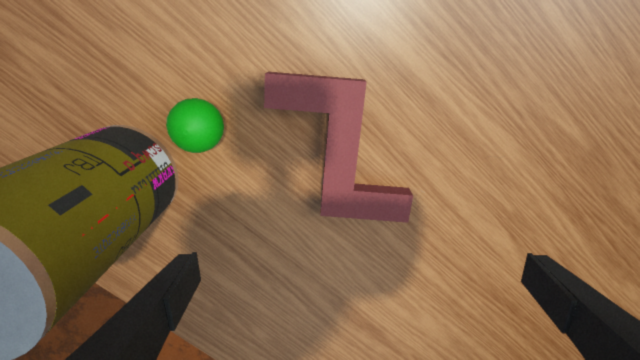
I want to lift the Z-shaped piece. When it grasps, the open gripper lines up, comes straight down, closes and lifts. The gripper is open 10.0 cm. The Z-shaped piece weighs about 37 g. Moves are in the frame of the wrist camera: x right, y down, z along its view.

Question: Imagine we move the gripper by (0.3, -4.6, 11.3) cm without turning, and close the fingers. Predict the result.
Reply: It's held firmly, and lifts cleanly.
